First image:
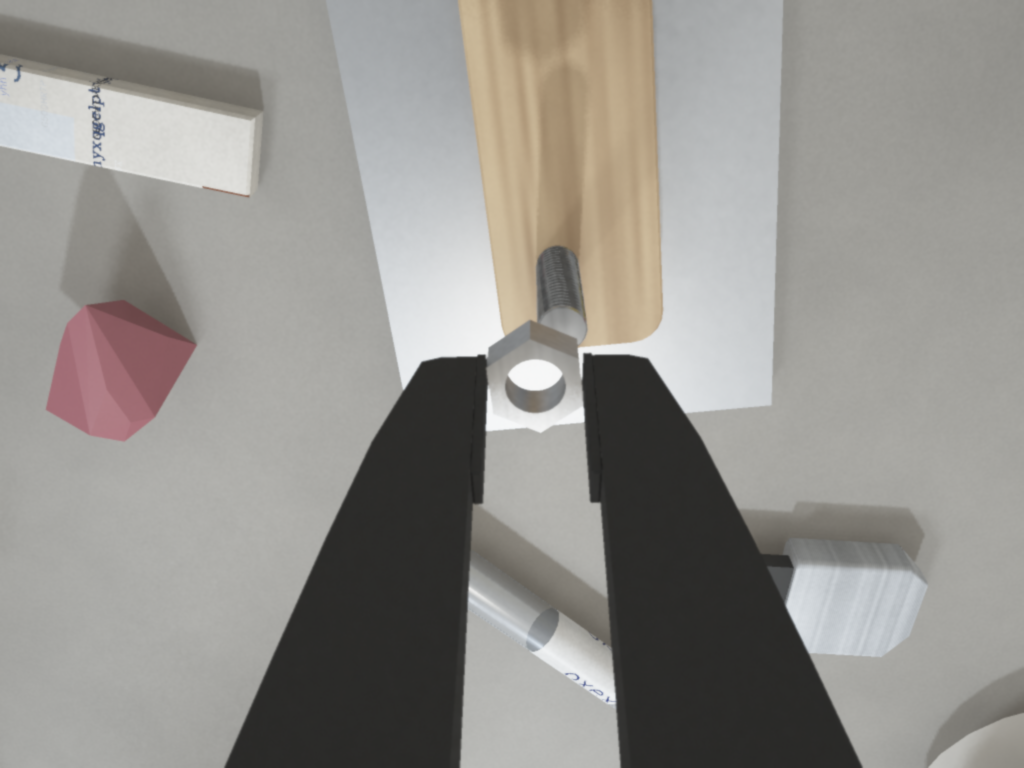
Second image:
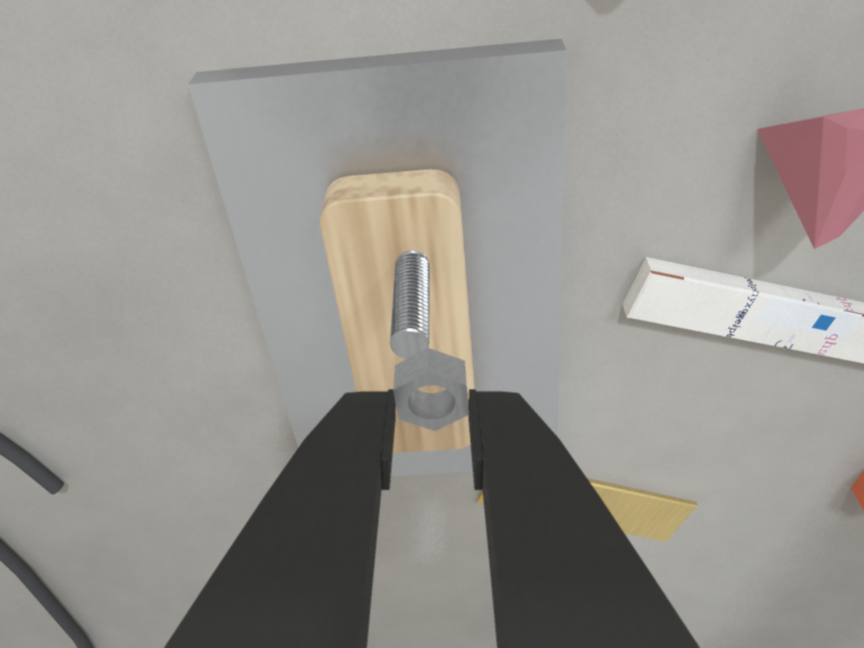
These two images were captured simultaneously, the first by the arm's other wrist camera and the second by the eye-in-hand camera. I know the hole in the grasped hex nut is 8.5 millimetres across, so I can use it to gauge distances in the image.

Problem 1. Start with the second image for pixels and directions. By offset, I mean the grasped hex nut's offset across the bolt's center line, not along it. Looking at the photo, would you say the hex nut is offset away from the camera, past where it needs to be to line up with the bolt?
No
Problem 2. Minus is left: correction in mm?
-4 mm
